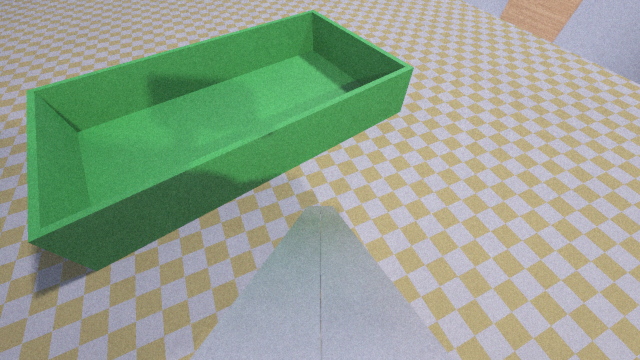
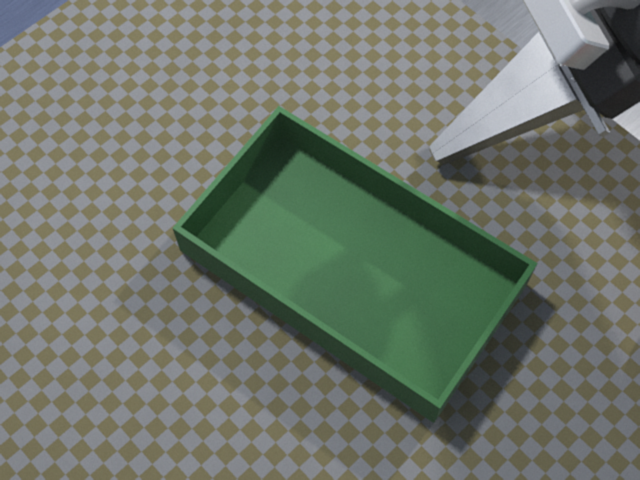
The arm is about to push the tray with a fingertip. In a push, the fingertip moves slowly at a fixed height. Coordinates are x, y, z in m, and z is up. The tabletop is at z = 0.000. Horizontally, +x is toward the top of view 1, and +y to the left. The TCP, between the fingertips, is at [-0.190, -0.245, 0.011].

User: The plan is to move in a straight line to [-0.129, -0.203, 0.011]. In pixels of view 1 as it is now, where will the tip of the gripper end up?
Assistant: [256, 136]

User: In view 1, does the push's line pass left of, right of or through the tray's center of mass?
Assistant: Through it

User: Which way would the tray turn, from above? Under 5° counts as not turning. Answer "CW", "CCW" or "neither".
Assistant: neither
